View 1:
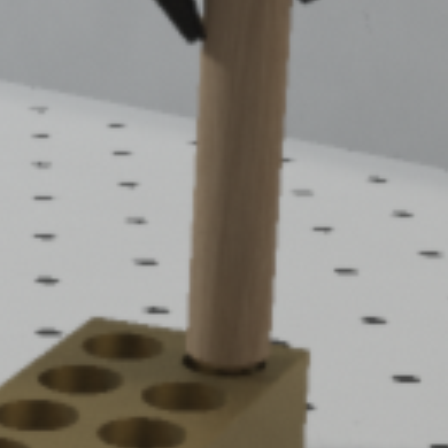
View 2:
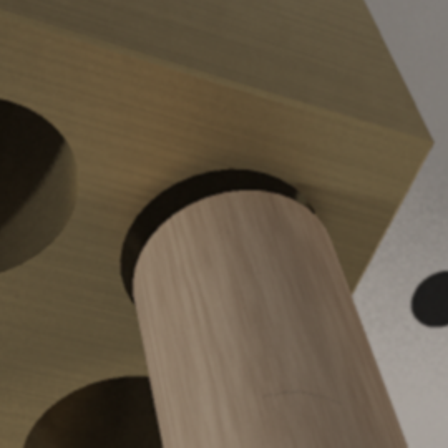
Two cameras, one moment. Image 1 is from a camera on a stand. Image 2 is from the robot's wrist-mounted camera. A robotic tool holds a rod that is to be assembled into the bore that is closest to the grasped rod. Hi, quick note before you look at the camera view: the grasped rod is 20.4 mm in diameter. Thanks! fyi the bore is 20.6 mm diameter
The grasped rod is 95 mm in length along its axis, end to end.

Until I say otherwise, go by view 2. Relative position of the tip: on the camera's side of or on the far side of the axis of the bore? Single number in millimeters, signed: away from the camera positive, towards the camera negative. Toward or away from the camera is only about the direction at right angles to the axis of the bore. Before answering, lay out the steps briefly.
View 2: tip at (232, 264), bore at (222, 254)
View 1: tip at (227, 358), bore at (223, 362)
Let g be the gap along the axis, d the offset away from view 2's camera, and s the offset to the right in view 2
s ≈ 0.7 mm
In view 2 it looks 1.3 mm out along the axis: 0.58 g + 0.82 d = 1.3
In view 1 it looks 1.1 mm out along the axis: 0.94 g - 0.32 d + 0.1 s = 1.1
Solving: g = 1.3 mm, d = 0.7 mm
Answer: 0.7

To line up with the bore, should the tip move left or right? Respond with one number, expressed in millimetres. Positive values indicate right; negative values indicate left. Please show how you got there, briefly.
Tip at (232, 264), bore at (222, 254)
Gap along the axis ≈ 1.3 mm
Pushed straight in, it lands at (230, 257)
Its miss has a component of 6.9 px right
Scale that way ≈ 9.96 px/mm
Offset = 6.9 / 9.96 = 0.7 mm
Answer: -0.7
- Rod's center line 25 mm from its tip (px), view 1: (233, 260)
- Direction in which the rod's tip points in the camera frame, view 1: [-0.01, 0.92, 0.39]
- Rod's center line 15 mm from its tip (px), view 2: (257, 353)
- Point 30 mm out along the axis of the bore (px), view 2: (272, 443)
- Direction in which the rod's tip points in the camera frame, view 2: [-0.34, -0.44, 0.83]
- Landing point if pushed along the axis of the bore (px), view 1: (227, 363)

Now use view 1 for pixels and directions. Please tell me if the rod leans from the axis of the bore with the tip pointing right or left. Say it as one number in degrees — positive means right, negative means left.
-1
